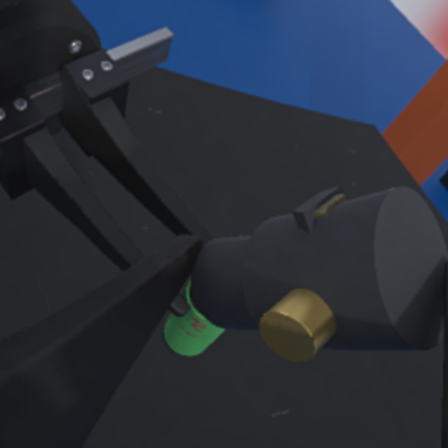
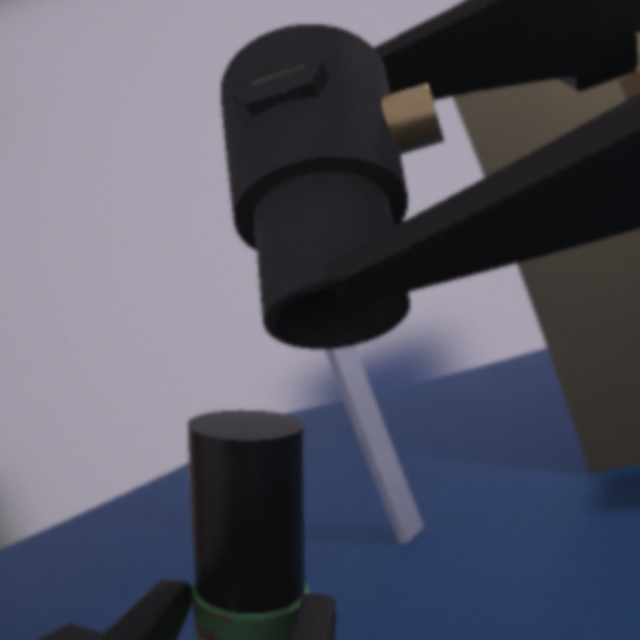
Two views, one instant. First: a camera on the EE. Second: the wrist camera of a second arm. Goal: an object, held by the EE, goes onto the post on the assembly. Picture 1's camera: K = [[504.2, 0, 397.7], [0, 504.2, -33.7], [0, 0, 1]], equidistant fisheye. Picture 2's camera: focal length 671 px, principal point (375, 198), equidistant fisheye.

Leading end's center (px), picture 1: (225, 284)
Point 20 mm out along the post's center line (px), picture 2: (245, 279)
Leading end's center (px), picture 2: (337, 318)
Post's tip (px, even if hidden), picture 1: (237, 267)
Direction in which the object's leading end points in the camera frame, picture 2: [0.17, 0.79, -0.59]
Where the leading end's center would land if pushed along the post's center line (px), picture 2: (336, 425)
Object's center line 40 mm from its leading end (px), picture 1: (394, 271)
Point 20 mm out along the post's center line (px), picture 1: (260, 236)
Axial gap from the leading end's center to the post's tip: 14.9 mm
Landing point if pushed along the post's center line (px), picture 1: (211, 302)
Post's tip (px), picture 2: (245, 423)

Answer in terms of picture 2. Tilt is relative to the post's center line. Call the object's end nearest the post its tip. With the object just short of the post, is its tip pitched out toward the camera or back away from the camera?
Out toward the camera
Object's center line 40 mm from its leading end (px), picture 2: (306, 108)

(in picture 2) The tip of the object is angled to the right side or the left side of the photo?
It is angled to the right side.

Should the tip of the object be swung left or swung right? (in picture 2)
It should be swung left.

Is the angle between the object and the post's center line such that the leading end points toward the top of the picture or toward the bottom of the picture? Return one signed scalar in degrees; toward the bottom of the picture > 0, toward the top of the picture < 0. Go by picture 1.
-4.3
